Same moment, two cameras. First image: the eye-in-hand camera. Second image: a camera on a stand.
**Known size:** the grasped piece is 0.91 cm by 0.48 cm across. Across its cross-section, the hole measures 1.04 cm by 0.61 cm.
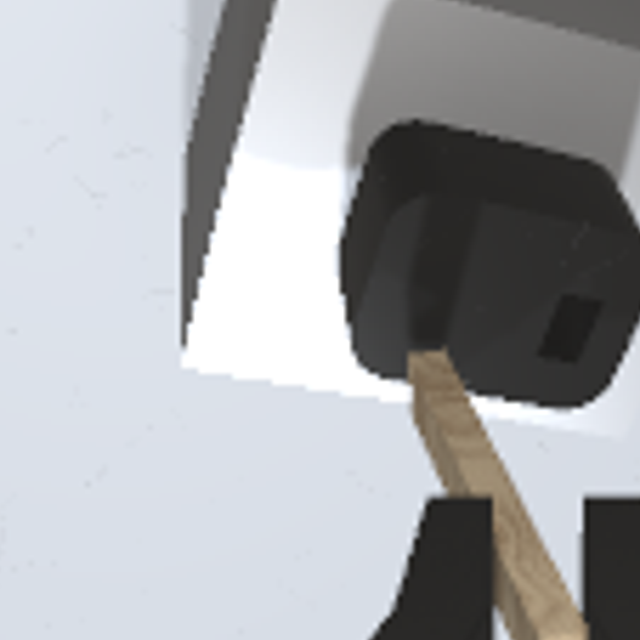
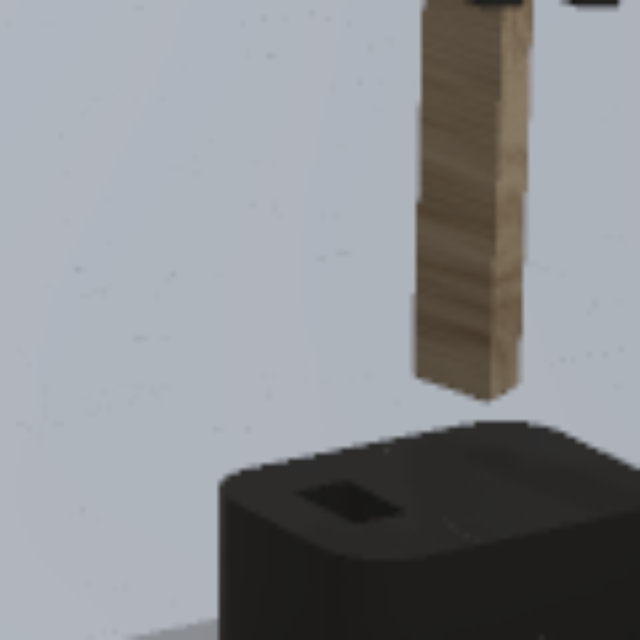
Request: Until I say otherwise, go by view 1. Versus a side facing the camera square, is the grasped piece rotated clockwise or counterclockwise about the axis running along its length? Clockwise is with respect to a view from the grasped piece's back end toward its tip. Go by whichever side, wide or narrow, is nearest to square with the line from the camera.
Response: Clockwise

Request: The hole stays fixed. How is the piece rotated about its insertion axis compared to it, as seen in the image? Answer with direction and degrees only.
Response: counterclockwise 19 degrees

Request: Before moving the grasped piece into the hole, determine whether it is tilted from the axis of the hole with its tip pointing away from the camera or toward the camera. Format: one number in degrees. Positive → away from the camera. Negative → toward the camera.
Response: 3

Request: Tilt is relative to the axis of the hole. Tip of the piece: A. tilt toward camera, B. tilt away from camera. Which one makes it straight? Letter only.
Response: A

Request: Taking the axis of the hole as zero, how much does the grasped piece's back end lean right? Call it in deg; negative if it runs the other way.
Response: 7

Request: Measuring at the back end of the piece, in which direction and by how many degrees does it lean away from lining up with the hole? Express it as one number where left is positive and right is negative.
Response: -7°
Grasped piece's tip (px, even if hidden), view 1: (426, 381)
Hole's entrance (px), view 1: (570, 329)
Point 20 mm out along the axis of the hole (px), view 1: (605, 416)
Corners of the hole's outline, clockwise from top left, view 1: (562, 292), (604, 301), (577, 364), (536, 356)
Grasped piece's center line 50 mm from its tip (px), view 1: (541, 621)
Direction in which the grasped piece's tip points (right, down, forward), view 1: [-0.30, -0.61, 0.74]
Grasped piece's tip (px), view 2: (465, 384)
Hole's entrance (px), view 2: (351, 502)
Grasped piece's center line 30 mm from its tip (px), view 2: (475, 94)
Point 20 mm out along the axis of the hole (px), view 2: (354, 296)
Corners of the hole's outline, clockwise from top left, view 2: (292, 492), (347, 480), (409, 512), (354, 524)
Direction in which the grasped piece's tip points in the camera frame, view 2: [-0.04, 0.90, 0.43]
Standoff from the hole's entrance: 6.0 mm
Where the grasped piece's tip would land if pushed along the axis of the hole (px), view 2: (464, 443)
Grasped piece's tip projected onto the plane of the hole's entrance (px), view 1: (420, 355)

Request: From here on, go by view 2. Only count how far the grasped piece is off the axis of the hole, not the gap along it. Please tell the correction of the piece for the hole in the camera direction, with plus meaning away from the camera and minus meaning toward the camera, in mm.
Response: -17.4 mm

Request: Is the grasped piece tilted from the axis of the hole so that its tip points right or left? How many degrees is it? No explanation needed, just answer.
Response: 0°

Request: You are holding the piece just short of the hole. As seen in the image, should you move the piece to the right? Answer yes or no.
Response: No
